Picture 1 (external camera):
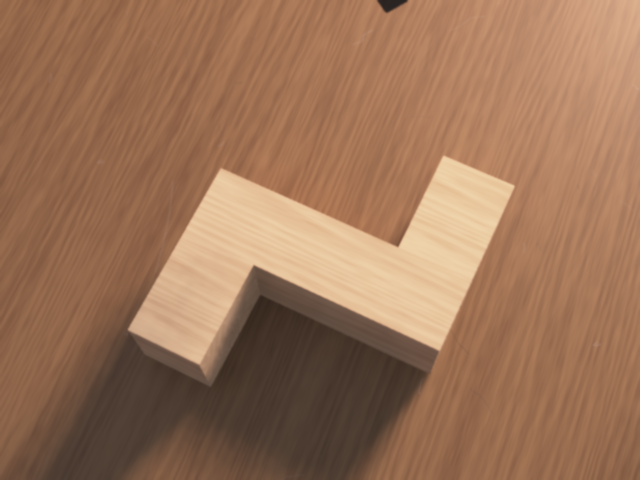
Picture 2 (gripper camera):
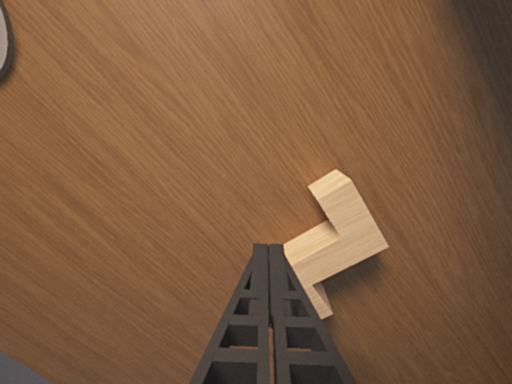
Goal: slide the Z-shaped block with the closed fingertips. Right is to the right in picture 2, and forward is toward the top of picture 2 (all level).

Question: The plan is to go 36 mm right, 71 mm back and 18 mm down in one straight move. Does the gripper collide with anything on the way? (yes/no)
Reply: no
